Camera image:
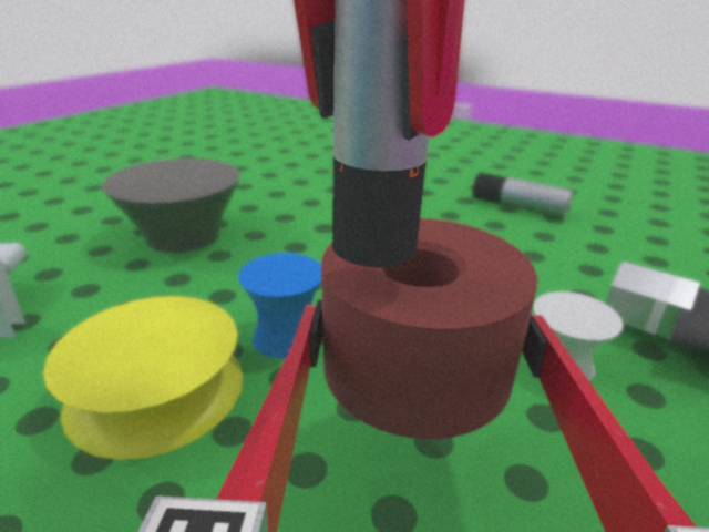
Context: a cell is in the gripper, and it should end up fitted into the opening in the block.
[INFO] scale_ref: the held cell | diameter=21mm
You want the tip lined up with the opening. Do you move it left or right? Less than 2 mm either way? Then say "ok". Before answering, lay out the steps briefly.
Tip at (374, 247), opening at (420, 261)
Gap along the axis ≈ 10.3 mm
Pushed straight in, it lands at (372, 282)
Its miss has a component of 46.3 px left
Scale that way ≈ 3.74 px/mm
Offset = 46.3 / 3.74 = 12.4 mm
Final answer: Right
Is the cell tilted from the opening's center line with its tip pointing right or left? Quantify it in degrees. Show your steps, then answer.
Tip at (374, 247)
50 mm back along its center line: (387, 23)
If it were straight, that would be at (383, 23)
The difference has a component of 4.4 px right
At about 5.08 px/mm, that's 4.4 / 5.08 = 0.9 mm
Its rear end leans asin(0.9 / 50) = 1° that way, so its tip points left
Final answer: Left, 1°
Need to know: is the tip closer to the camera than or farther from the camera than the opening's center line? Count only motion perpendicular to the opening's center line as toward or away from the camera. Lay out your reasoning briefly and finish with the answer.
Tip at (374, 247), opening at (420, 261)
Gap along the axis ≈ 10.3 mm
Pushed straight in, it lands at (372, 282)
Its miss has a component of 24.0 px closer to the camera
Scale that way ≈ 1.93 px/mm
Offset = 24.0 / 1.93 = 12.4 mm
Final answer: Closer
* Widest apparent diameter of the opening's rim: 78 px
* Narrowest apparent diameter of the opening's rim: 39 px
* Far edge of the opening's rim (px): (420, 243)
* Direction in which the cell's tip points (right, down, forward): [-0.03, 0.87, 0.50]
